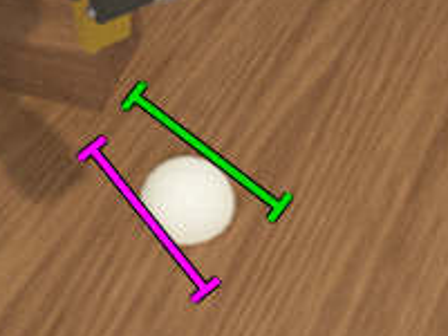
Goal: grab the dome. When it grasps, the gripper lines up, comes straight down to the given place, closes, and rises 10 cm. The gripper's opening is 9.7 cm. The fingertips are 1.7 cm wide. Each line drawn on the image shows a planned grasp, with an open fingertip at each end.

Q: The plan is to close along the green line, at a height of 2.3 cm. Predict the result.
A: The fingers miss it, and close on air.
